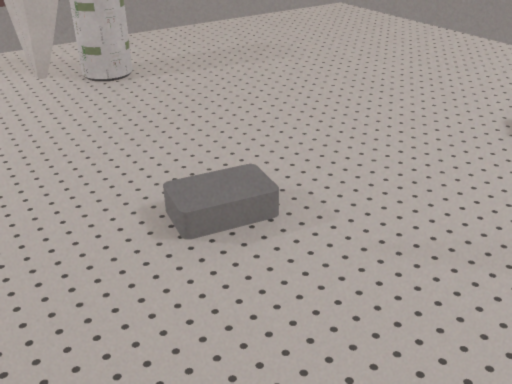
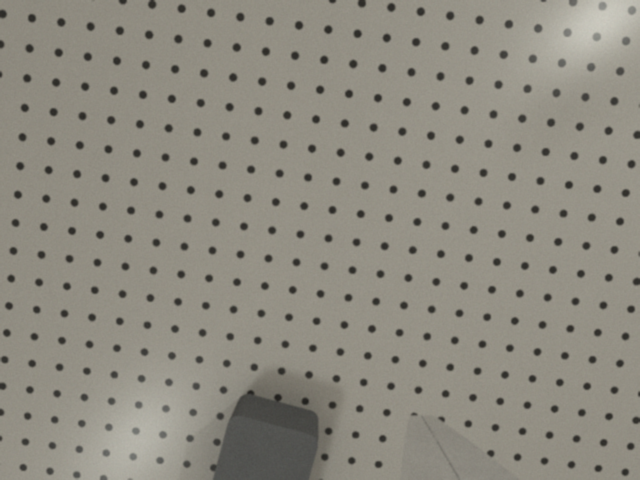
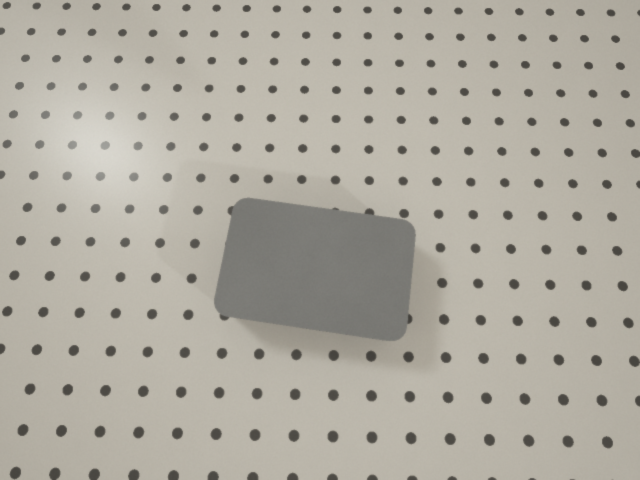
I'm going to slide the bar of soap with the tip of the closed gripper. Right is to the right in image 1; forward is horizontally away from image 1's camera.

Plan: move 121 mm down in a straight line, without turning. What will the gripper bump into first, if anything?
The table
